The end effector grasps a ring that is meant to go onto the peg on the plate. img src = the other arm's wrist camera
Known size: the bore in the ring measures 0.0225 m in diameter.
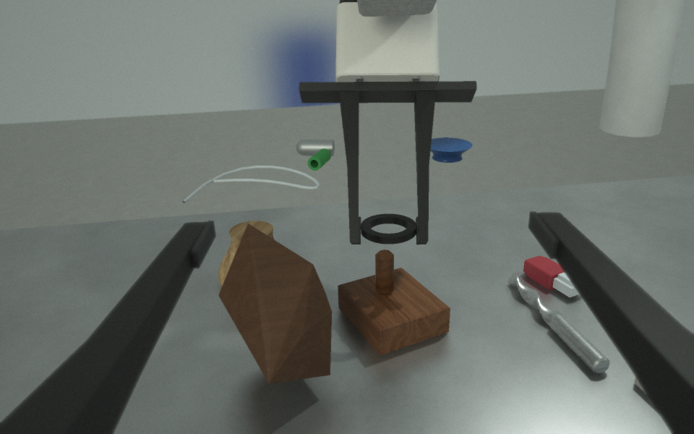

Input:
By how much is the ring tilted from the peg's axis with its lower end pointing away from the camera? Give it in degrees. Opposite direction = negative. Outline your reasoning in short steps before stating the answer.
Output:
If it were straight, the ring would be seen about 64° from end-on
It's seen about 64° from end-on
Its top leans 64 - 64 = 0°
Answer: 0

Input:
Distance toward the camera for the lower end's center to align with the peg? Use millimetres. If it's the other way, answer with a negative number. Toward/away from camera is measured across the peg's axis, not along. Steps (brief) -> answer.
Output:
Lower end at (388, 231), peg at (384, 252)
Gap along the axis ≈ 11.4 mm
Pushed straight on, it lands at (388, 249)
Its miss has a component of 3.6 px away from the camera
Scale that way ≈ 0.8 px/mm
Offset = 3.6 / 0.8 = 4.5 mm
Answer: +4.5

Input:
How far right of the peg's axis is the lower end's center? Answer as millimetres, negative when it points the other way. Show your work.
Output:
Lower end at (388, 231), peg at (384, 252)
Gap along the axis ≈ 11.4 mm
Pushed straight on, it lands at (388, 249)
Its miss has a component of 3.8 px right
Scale that way ≈ 1.7 px/mm
Offset = 3.8 / 1.7 = 2.2 mm
Answer: +2.2
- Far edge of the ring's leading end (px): (388, 220)
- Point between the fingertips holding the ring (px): (388, 243)
